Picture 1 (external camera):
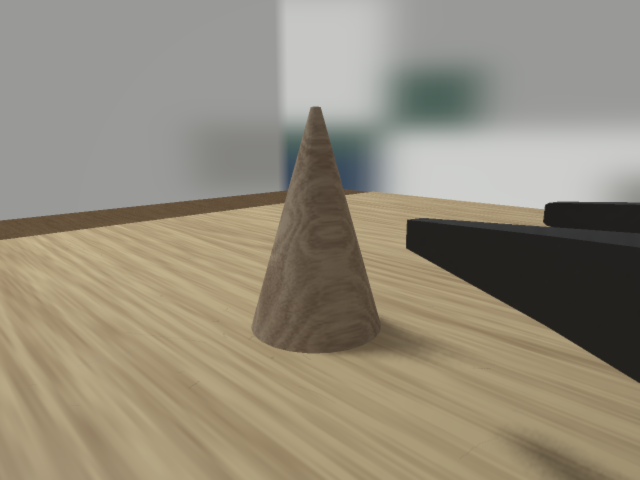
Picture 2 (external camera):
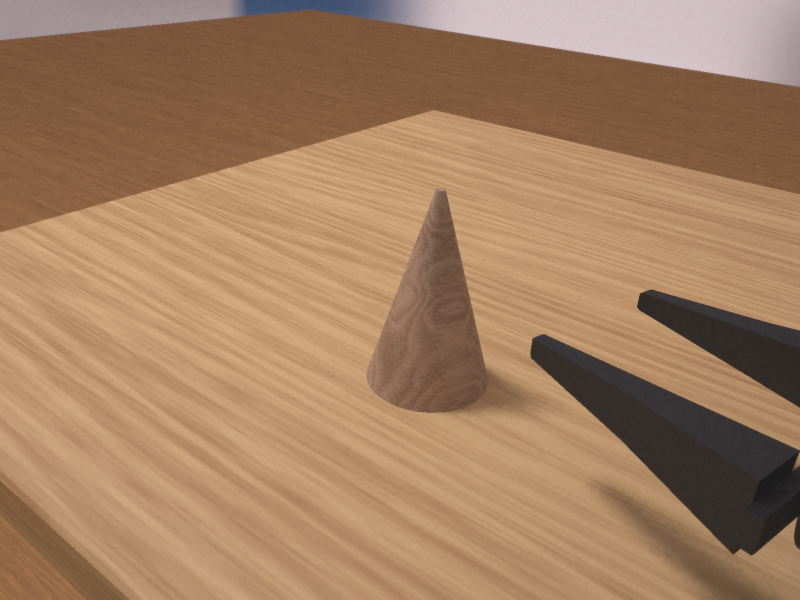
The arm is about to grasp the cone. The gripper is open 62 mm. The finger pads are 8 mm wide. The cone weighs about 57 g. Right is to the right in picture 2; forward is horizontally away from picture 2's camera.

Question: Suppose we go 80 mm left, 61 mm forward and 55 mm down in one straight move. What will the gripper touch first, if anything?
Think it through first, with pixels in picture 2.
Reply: Path of the gripper's tip: (591, 319) to (391, 347)
Height above the table: 56 mm to 1 mm
After 49 mm, the body of the gripper hits the table at (677, 525).
Answer: The table
